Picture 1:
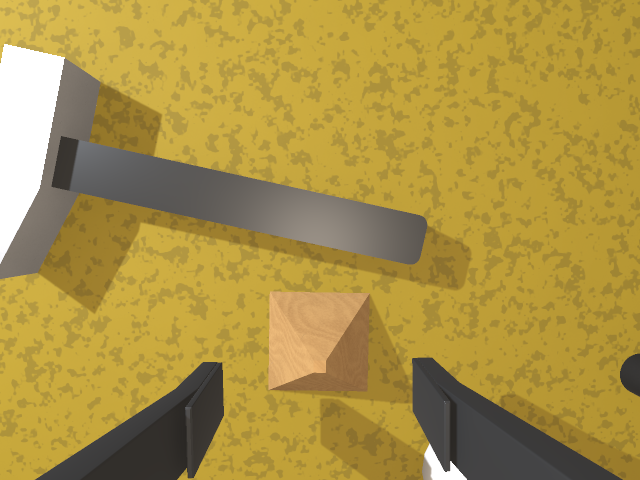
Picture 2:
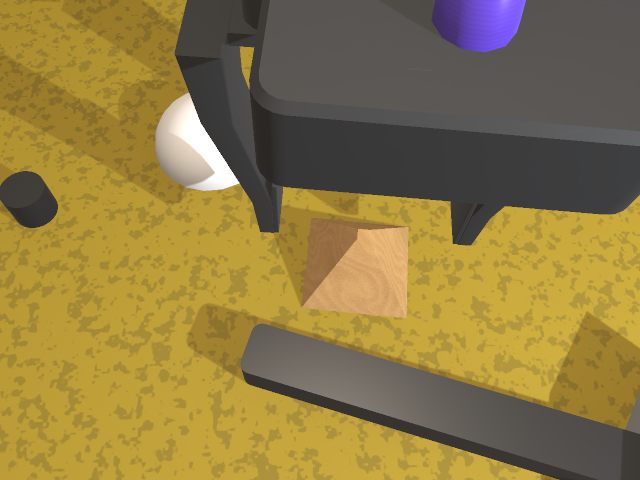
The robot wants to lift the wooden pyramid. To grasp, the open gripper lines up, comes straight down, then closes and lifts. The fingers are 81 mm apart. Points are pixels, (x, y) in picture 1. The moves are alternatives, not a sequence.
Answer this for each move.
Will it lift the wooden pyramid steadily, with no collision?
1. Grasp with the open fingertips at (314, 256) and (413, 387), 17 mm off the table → No
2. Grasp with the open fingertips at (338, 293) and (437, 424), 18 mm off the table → No
